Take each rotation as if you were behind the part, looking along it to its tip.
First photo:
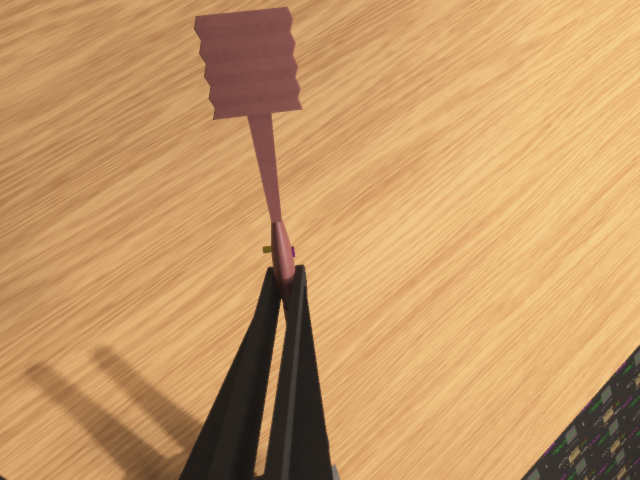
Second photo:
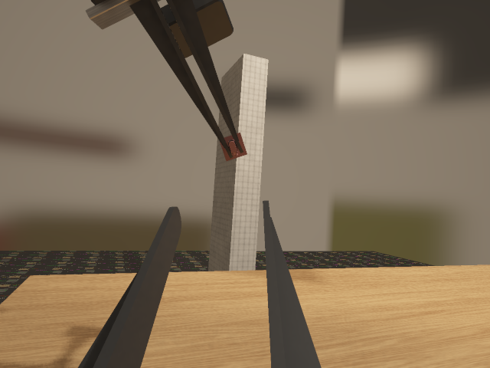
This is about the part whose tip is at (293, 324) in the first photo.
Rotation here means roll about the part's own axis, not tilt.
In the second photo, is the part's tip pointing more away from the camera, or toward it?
Toward
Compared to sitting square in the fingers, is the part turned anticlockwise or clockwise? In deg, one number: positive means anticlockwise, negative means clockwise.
8
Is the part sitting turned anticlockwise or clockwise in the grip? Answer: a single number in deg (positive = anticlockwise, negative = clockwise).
8
